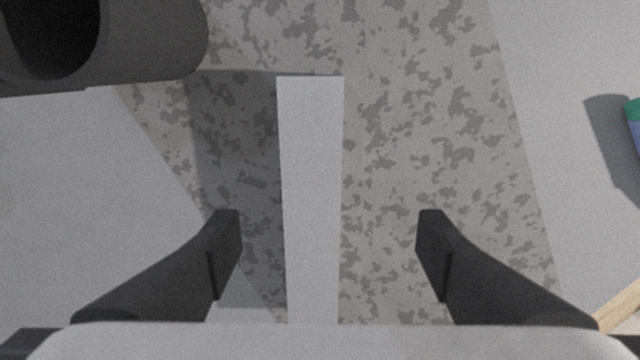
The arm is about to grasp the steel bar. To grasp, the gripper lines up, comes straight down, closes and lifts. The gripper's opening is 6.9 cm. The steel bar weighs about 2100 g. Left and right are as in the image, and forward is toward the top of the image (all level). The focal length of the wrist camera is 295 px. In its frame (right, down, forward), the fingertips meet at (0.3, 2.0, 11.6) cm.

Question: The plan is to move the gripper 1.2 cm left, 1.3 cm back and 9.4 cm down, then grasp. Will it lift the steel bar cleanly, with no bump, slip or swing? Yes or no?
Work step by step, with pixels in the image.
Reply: Open fingertips: (262, 178) and (359, 178)
Their height above the table: 2.6 cm
Way in: clear.
The fingers overlap it by 0.6 cm from their tips.
Width at the pads: 4.1 cm
Once gripped, the pads press on it head-on.
Weight: about 2100 g
Center of mass: (312, 216), 3.5 cm horizontally from the middle of where it's gripped
That's more twist than the pads can resist.
Answer: No

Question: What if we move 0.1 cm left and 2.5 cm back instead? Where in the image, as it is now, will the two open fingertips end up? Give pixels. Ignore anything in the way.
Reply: (244, 281) and (407, 282)

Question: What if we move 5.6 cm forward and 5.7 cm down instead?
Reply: (261, 78) and (397, 76)

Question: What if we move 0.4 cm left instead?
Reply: (230, 230) and (405, 230)

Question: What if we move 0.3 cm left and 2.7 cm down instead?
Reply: (250, 202) and (394, 201)

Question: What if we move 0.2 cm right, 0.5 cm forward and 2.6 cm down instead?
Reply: (258, 193) and (405, 193)

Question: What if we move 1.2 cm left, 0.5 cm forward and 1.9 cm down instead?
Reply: (225, 199) and (379, 199)

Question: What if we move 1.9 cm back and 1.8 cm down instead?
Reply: (254, 245) and (400, 245)
